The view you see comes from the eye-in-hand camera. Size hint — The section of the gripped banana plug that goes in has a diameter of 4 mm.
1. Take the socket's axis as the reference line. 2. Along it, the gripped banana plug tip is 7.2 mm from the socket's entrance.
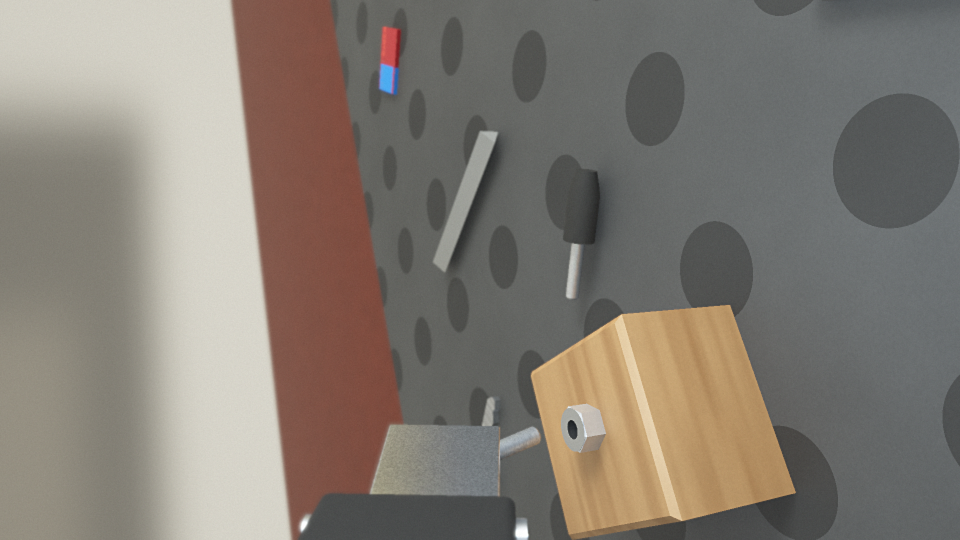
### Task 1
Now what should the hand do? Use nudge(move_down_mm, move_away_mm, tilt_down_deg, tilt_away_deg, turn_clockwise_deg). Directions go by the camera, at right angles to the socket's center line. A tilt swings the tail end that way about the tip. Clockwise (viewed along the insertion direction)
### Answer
nudge(0.3, -3.4, -12, 2, 0)
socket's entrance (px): [572, 429]
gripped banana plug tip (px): [537, 434]
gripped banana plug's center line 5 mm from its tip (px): [518, 442]
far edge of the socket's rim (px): [567, 430]
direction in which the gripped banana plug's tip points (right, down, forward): [0.84, -0.23, 0.49]
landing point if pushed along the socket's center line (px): [564, 429]
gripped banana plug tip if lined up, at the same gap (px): [544, 434]
